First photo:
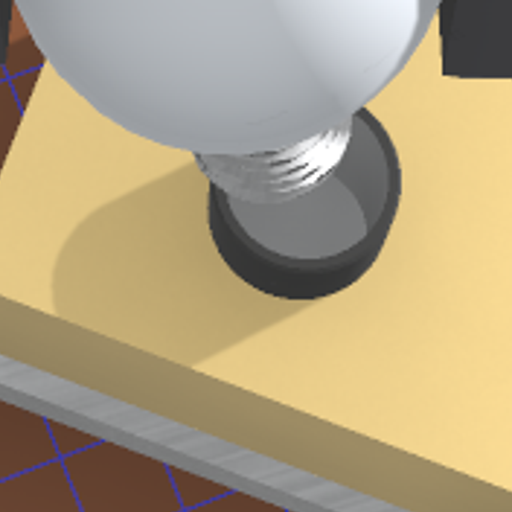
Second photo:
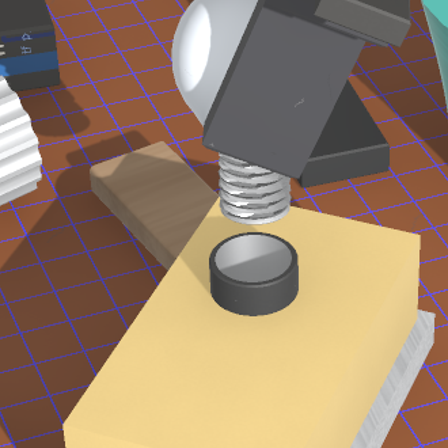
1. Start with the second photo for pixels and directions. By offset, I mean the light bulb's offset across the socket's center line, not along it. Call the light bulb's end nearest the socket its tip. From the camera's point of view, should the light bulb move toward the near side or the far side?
Toward the near side.
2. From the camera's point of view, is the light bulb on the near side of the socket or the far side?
The far side.
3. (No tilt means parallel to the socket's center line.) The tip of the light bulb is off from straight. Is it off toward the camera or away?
toward
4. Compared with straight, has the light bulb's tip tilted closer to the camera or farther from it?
Closer to the camera.
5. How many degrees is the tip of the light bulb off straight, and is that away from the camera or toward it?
9.1°, toward the camera
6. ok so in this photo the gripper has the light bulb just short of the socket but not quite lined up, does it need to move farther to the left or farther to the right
farther to the left
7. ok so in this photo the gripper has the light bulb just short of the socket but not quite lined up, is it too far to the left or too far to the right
too far to the right
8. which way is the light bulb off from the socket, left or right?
right
